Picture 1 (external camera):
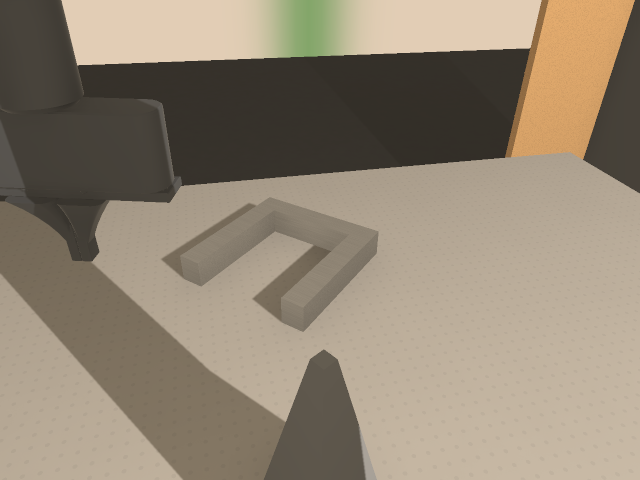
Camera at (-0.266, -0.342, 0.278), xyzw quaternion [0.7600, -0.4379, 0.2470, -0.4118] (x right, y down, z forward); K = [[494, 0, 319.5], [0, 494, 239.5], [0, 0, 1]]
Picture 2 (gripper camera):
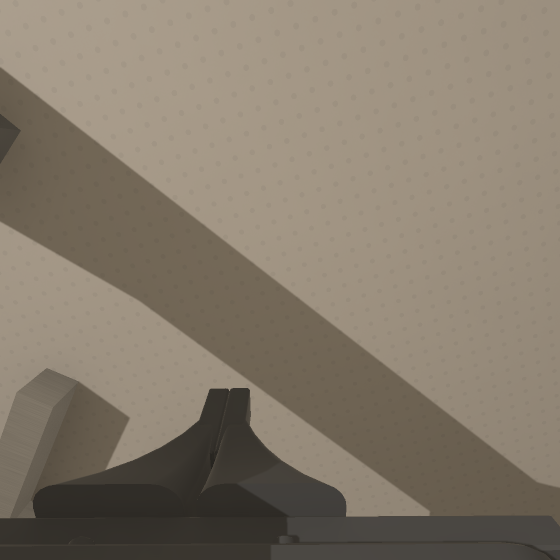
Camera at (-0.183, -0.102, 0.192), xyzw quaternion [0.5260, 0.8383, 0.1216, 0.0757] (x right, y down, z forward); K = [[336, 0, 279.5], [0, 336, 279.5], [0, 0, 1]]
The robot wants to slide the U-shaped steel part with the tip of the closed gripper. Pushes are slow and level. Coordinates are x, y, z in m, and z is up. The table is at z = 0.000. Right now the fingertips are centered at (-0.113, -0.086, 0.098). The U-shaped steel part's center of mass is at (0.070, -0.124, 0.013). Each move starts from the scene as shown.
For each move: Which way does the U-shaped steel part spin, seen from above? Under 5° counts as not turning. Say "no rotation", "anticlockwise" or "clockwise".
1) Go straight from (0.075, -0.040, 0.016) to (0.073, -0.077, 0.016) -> no rotation
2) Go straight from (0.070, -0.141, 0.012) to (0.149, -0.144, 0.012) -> anticlockwise
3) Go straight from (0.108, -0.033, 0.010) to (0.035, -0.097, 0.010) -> anticlockwise
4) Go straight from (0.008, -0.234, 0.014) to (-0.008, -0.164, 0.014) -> clockwise
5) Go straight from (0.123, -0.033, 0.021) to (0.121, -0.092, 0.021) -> clockwise
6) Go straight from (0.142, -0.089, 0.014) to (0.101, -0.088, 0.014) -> anticlockwise
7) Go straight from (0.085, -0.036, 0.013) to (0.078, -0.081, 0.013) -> no rotation
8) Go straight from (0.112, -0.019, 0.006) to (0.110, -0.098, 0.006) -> clockwise
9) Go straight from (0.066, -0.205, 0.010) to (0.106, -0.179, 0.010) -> anticlockwise
